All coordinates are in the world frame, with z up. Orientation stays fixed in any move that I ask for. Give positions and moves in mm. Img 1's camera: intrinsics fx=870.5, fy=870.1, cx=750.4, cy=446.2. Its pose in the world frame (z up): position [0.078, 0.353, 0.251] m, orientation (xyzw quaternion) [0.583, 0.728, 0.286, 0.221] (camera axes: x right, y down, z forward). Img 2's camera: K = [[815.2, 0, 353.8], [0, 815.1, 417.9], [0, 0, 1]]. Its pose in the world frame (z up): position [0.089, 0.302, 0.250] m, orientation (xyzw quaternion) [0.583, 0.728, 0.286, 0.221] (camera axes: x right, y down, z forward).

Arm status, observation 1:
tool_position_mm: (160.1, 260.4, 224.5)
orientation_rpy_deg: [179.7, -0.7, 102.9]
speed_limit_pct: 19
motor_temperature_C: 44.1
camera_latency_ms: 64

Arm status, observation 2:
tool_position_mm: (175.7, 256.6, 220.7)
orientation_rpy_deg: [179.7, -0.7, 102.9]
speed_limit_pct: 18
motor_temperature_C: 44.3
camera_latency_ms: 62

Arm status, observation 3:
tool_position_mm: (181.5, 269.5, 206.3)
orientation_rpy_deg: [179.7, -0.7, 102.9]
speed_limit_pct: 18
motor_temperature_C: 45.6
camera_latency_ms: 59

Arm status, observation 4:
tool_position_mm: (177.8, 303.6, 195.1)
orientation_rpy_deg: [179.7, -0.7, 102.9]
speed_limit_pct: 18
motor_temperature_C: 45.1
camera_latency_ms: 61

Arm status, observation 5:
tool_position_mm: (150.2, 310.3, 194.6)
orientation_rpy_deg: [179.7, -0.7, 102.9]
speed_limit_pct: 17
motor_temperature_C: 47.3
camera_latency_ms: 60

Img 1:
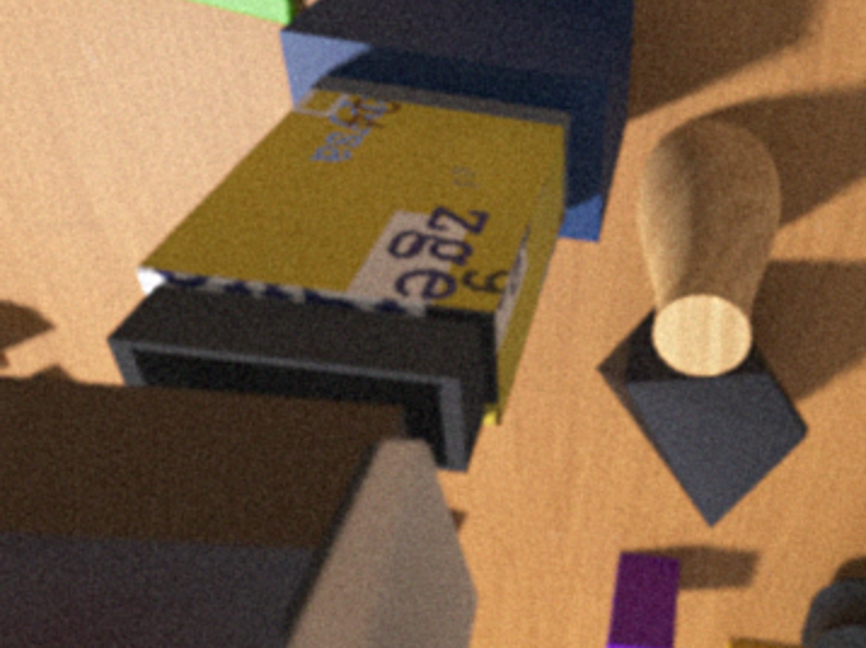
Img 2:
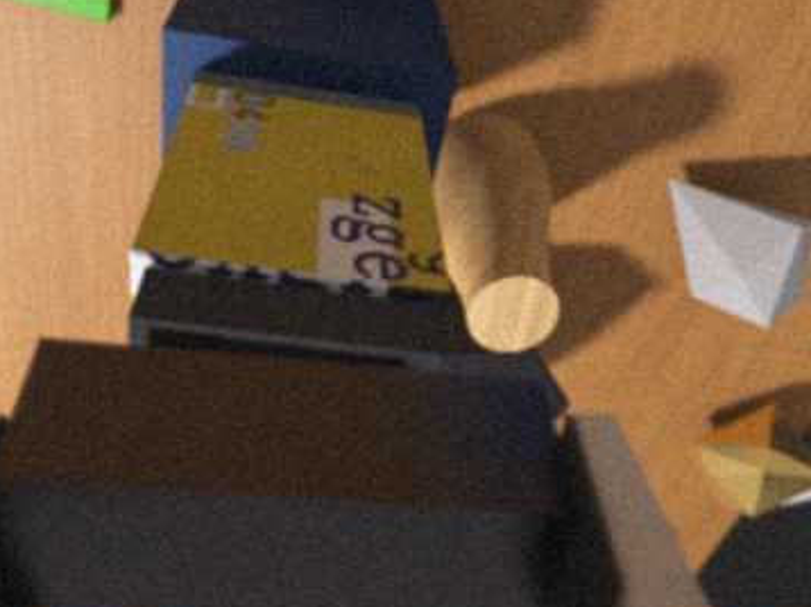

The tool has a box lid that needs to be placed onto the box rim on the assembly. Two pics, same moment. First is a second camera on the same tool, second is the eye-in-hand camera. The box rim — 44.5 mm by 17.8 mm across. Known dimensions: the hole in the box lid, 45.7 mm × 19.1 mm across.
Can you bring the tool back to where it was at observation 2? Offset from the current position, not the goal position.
(25.5, -53.7, 26.1)
